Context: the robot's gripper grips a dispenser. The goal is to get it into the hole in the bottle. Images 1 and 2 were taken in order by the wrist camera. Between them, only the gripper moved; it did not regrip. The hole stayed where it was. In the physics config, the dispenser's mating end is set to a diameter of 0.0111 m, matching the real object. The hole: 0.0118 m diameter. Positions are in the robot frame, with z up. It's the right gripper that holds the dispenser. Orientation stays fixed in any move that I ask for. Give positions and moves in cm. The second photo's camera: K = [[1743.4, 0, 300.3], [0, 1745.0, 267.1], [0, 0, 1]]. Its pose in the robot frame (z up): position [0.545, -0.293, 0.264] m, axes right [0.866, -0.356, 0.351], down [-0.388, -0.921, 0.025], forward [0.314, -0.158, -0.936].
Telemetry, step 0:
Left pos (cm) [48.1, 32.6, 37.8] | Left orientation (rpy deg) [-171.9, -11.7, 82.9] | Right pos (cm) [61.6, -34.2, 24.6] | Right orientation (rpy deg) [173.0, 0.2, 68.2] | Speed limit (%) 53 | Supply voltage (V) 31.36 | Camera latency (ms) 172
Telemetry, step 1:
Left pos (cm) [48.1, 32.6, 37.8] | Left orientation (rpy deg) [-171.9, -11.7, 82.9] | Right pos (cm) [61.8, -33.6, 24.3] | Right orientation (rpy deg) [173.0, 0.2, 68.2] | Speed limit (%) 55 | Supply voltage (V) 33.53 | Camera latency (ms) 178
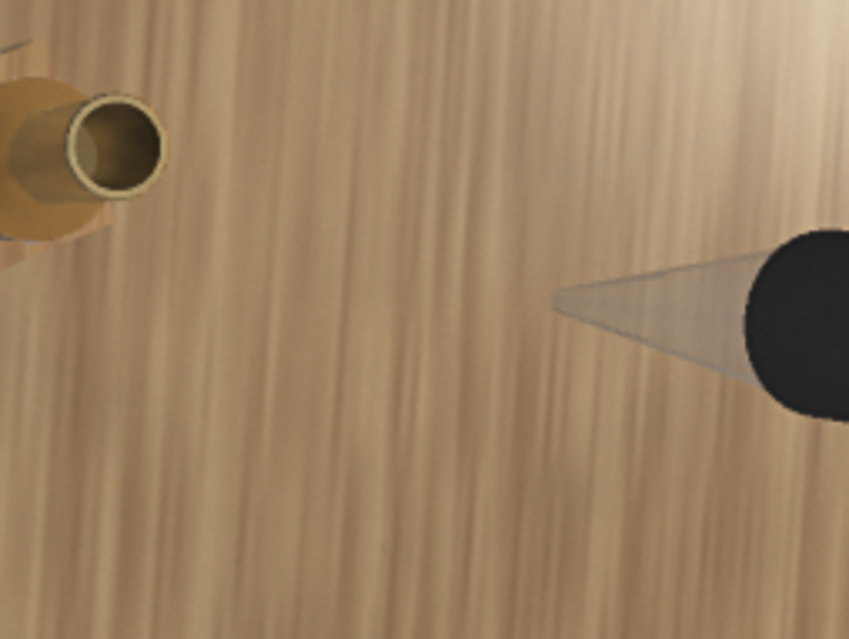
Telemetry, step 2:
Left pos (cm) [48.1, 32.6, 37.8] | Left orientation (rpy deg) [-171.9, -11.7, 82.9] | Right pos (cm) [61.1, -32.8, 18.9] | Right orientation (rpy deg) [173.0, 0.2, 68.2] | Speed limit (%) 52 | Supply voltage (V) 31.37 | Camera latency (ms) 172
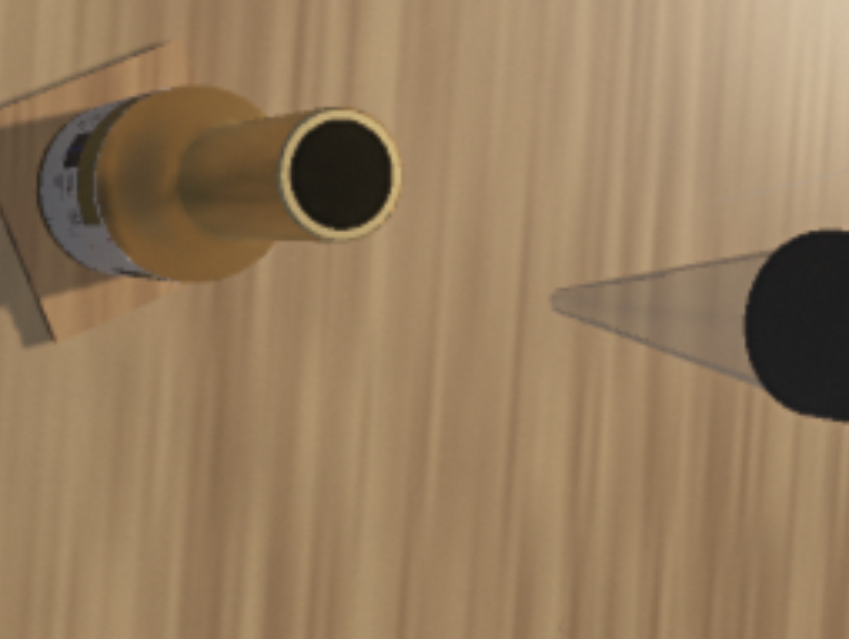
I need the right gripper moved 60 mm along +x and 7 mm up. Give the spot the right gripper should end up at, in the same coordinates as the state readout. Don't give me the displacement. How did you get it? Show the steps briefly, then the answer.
Now at [61.1, -32.8, 18.9]
Move by [6.0, 0.0, 0.7]
x: 61.1 + 6.0 = 67.1
y: -32.8 + 0.0 = -32.8
z: 18.9 + 0.7 = 19.6
Final answer: [67.1, -32.8, 19.6]
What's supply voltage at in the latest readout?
31.37 V
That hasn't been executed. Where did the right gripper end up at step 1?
[61.8, -33.6, 24.3]
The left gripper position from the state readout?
[48.1, 32.6, 37.8]
